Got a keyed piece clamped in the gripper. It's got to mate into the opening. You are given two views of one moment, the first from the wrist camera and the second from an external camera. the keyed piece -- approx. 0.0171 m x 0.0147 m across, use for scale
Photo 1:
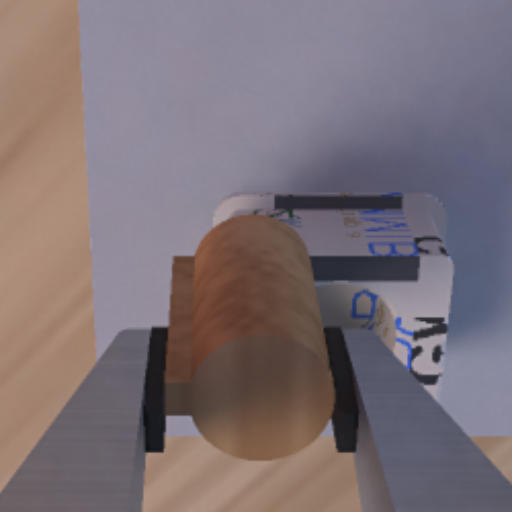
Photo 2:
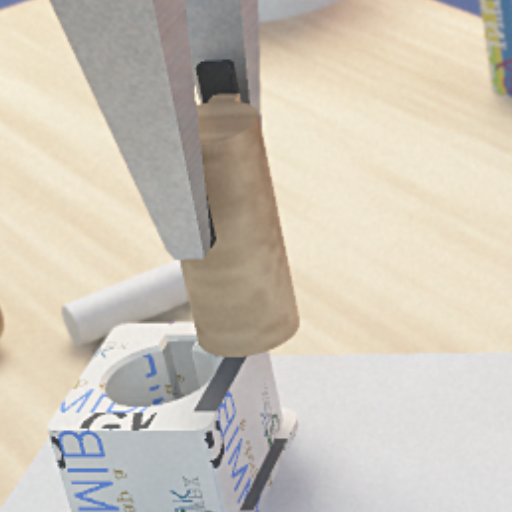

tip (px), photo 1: (251, 269)
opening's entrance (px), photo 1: (337, 339)
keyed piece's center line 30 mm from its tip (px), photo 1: (260, 388)
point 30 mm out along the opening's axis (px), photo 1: (364, 467)
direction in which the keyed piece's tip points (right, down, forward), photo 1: [0.00, -0.48, 0.88]
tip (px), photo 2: (249, 330)
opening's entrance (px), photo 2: (158, 374)
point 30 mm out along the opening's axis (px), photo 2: (111, 179)
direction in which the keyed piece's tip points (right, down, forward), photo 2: [0.13, 0.88, 0.46]
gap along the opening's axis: 0.1 mm
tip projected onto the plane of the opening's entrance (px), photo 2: (249, 331)
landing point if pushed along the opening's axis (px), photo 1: (251, 269)
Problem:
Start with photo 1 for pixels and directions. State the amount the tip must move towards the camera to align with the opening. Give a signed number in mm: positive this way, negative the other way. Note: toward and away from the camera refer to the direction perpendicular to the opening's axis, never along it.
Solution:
-11.6
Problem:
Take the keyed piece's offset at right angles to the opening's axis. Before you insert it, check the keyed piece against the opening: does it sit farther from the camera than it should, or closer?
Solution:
Closer
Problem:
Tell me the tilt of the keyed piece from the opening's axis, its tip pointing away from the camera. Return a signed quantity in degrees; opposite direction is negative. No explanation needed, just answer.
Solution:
0
